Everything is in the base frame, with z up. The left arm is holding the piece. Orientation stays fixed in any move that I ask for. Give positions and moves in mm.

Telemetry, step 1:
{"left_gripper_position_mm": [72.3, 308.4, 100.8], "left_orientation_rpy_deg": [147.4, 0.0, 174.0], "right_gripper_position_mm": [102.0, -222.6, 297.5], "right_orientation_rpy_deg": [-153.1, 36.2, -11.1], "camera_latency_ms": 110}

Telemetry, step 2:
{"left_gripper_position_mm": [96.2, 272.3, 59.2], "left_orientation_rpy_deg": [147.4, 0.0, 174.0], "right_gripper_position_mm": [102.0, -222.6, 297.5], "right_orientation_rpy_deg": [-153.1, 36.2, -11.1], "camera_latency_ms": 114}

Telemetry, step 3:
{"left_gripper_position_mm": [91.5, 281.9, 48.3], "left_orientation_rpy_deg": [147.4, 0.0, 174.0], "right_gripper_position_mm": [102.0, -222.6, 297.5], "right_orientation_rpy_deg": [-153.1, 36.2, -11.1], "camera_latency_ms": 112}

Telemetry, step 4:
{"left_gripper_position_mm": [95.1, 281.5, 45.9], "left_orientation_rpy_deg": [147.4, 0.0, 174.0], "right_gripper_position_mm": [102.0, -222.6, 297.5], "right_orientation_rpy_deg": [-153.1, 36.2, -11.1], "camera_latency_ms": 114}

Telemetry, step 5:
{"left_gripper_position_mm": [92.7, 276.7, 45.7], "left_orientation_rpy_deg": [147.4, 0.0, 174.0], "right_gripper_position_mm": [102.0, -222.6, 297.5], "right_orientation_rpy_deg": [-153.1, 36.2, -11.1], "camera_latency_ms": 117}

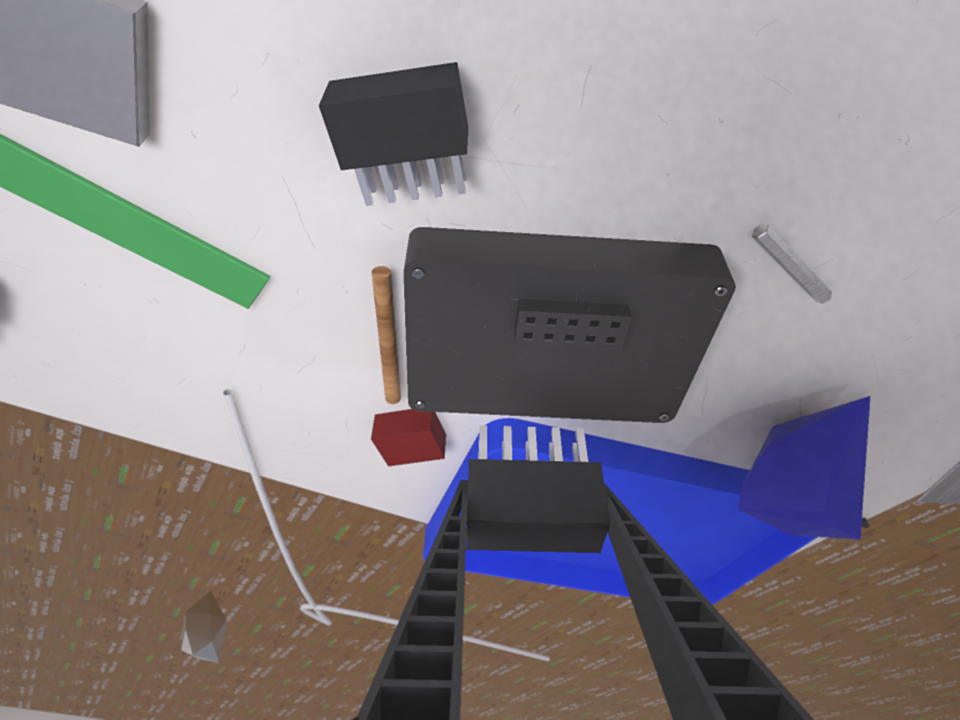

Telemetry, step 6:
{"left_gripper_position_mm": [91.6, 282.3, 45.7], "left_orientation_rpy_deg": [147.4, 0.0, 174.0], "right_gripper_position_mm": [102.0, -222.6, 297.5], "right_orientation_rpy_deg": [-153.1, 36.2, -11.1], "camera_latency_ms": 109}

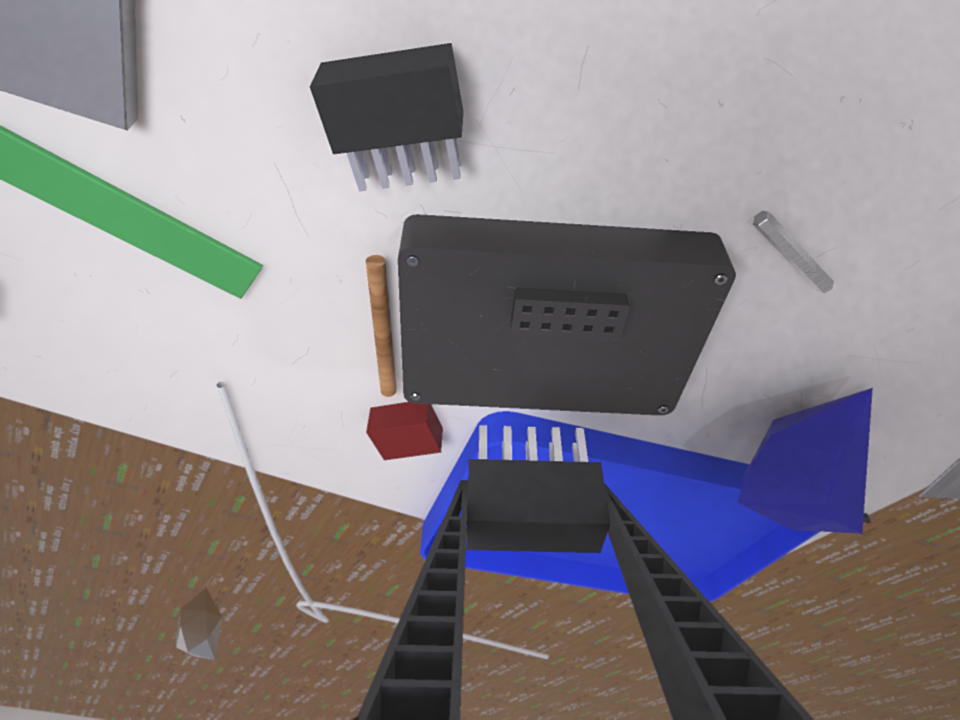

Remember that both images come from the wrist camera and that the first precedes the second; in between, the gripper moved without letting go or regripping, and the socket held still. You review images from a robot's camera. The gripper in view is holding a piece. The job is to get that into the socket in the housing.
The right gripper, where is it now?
[102.0, -222.6, 297.5]
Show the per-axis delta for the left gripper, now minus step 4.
[-3.5, 0.8, -0.2]
